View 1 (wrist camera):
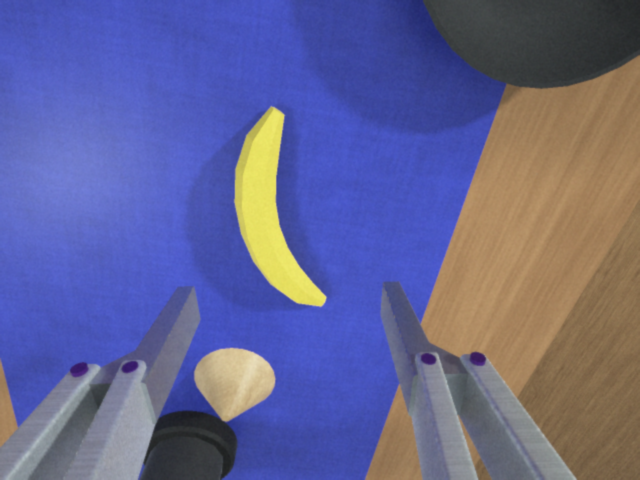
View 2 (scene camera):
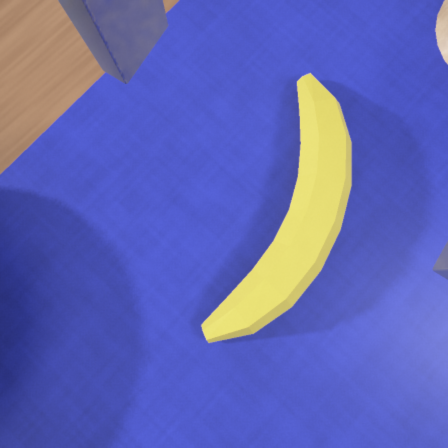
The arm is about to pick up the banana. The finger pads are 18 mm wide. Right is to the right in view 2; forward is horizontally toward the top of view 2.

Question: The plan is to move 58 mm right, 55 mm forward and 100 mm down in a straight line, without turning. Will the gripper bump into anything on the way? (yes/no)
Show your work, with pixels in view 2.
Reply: Path of the gripper's tip: (294, 142) to (369, 104)
Height above the table: 122 mm to 22 mm
Nothing is in the way.
Answer: no
